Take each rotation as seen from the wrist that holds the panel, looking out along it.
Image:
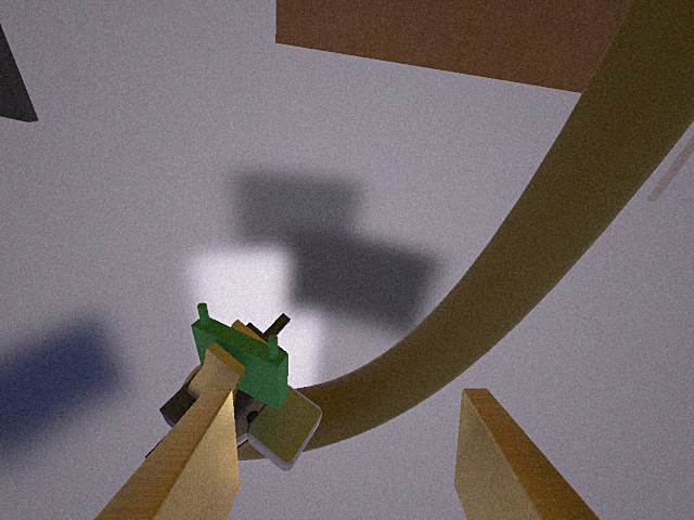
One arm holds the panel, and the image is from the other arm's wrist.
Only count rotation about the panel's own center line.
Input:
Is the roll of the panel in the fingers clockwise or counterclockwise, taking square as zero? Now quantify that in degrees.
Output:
Clockwise, 6 degrees
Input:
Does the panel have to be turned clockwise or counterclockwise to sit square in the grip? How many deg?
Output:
Counterclockwise, 6 degrees
